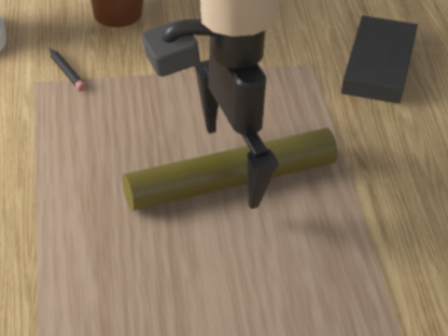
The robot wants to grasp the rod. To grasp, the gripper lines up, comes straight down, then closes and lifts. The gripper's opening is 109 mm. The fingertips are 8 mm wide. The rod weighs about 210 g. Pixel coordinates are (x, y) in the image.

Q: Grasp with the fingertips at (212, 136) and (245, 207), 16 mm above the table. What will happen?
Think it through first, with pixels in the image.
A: Way in: clear.
The fingers overlap it by 22 mm from their tips.
Width at the pads: 37 mm
Once gripped, the pads press on it head-on.
Weight: about 210 g
Center of mass: (230, 168), 2 mm horizontally from the middle of where it's gripped
The pads can hold that.
Answer: It's held firmly, and lifts cleanly.
